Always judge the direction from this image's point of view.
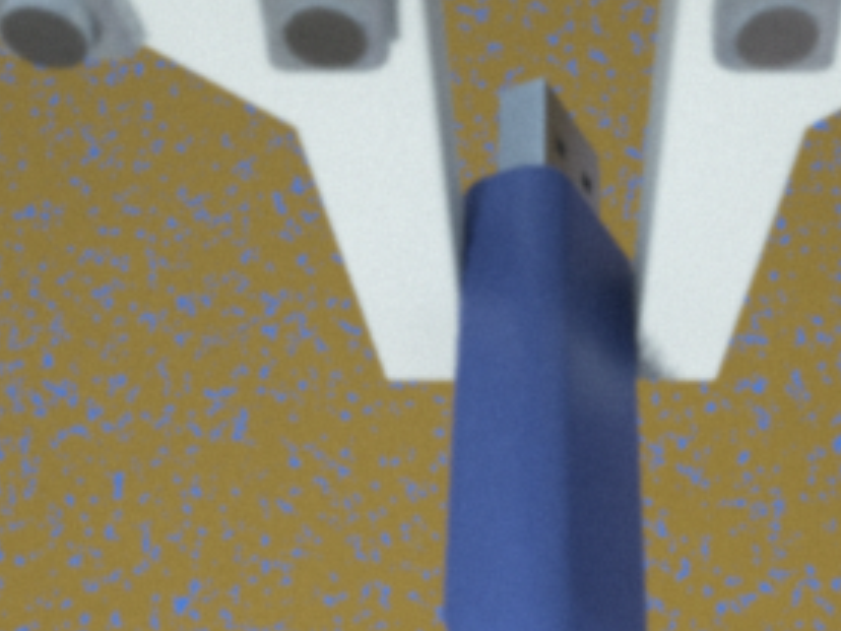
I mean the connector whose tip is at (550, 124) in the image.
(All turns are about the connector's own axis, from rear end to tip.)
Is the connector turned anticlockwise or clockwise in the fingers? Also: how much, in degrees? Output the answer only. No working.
Anticlockwise, 26 degrees
